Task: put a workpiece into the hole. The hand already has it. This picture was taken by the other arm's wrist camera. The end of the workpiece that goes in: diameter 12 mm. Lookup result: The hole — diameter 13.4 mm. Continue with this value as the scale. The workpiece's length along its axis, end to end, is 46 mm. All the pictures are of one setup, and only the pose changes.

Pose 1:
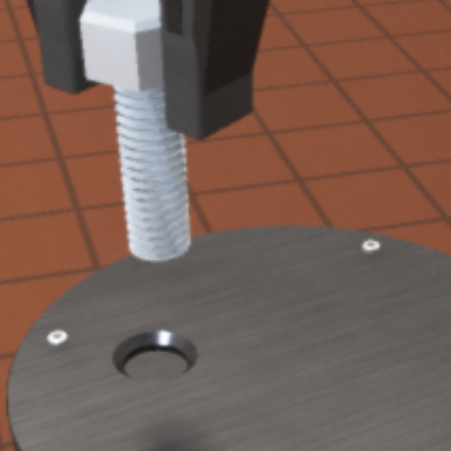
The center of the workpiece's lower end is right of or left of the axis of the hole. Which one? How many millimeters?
right, 2.4 mm

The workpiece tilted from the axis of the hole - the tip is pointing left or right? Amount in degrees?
right, 0.9 deg

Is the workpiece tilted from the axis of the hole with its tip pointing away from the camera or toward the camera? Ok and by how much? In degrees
toward, 0.4 deg

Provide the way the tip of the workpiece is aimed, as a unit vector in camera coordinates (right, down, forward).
[0.01, 0.76, 0.65]

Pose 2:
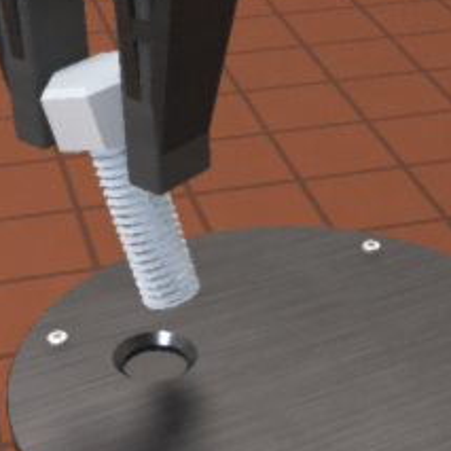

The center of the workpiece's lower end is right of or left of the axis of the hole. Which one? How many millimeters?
right, 4.2 mm

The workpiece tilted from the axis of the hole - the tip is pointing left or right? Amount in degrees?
right, 14.6 deg

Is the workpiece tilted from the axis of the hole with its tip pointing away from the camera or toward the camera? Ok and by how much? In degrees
toward, 6.8 deg

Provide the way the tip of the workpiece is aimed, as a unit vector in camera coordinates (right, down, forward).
[0.26, 0.78, 0.57]

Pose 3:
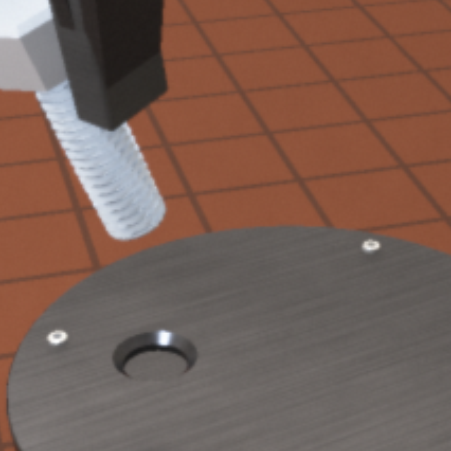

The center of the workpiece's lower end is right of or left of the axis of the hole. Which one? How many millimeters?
left, 1.5 mm

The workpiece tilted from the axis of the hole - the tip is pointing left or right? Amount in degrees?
right, 18.8 deg

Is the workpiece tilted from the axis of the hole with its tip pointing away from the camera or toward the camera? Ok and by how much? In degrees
away, 6.8 deg

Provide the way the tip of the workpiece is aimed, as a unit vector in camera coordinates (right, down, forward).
[0.30, 0.61, 0.73]

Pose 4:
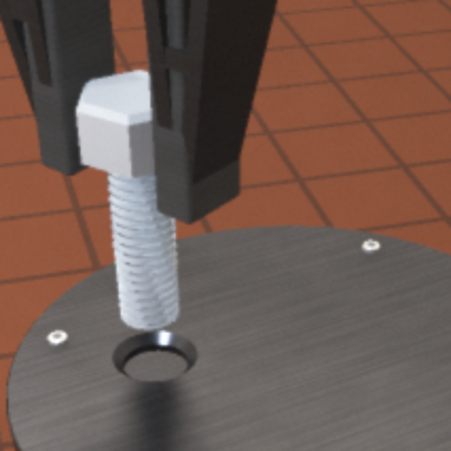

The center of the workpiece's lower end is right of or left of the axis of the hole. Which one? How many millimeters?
left, 0.4 mm

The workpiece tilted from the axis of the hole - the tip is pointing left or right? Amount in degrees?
0.0 deg

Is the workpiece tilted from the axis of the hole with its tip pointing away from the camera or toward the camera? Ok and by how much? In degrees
0.0 deg

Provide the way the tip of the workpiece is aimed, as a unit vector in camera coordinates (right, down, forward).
[0.00, 0.76, 0.66]

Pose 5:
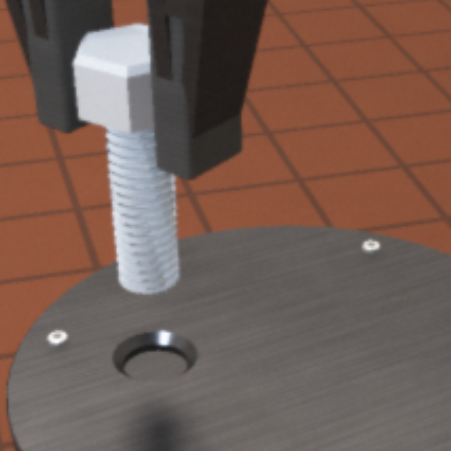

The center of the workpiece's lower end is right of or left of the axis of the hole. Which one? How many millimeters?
left, 0.1 mm

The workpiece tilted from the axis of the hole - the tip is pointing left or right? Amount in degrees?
left, 0.1 deg

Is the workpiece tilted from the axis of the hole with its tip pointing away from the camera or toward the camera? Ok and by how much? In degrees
away, 0.1 deg

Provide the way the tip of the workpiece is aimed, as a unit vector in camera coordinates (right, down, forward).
[-0.01, 0.75, 0.66]

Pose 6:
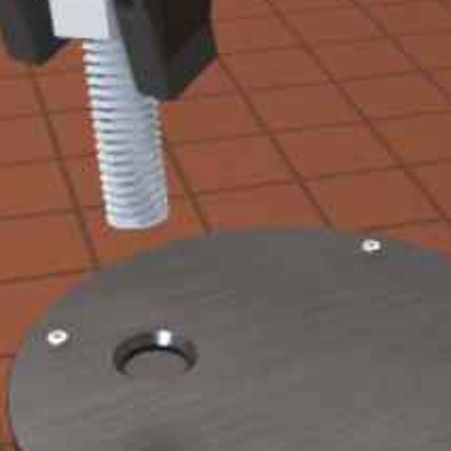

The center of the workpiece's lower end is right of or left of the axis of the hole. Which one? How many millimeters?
left, 1.3 mm

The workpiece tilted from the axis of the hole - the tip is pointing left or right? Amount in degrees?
right, 3.0 deg

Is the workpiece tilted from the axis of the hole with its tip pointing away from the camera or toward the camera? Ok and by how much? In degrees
toward, 7.5 deg

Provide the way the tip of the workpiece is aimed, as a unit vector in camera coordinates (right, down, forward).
[0.06, 0.83, 0.56]

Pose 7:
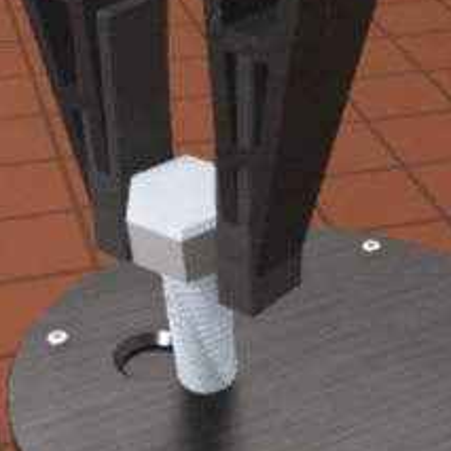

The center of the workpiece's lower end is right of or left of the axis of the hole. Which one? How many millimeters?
right, 10.3 mm

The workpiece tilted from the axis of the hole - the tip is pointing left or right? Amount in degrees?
right, 4.0 deg

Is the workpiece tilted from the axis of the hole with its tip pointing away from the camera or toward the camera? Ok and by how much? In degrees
away, 12.2 deg

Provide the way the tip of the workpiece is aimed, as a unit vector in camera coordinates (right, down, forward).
[0.05, 0.59, 0.80]

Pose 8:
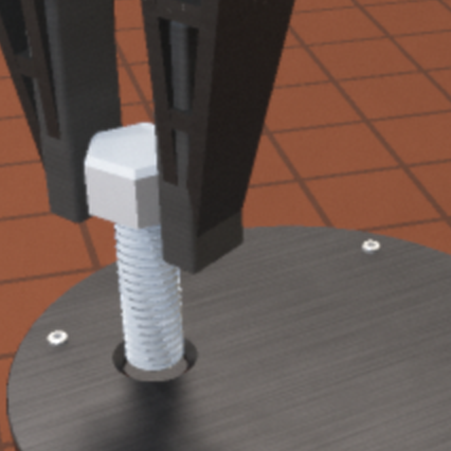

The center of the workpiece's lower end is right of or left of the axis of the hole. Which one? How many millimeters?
0.0 mm

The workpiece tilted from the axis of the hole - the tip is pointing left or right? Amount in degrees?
0.0 deg

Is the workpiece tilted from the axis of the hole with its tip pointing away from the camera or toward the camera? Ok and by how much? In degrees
0.0 deg

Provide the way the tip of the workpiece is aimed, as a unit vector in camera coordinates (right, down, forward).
[0.00, 0.75, 0.66]
